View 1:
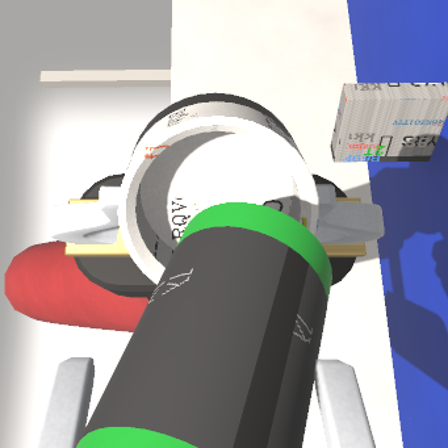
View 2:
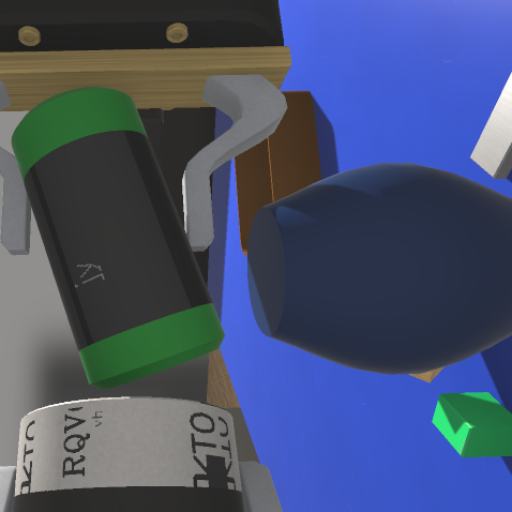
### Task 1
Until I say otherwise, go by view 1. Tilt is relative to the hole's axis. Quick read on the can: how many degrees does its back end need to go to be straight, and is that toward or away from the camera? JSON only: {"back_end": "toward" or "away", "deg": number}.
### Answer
{"back_end": "toward", "deg": 15.3}
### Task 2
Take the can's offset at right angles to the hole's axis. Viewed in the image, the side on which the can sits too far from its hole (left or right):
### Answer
Right
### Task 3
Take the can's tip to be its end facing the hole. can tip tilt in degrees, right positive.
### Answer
20.3
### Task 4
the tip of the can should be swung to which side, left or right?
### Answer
left
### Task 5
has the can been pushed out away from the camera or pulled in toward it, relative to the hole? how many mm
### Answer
pushed out away from the camera, 5.8 mm
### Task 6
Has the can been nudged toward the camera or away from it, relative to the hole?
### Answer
Away from it
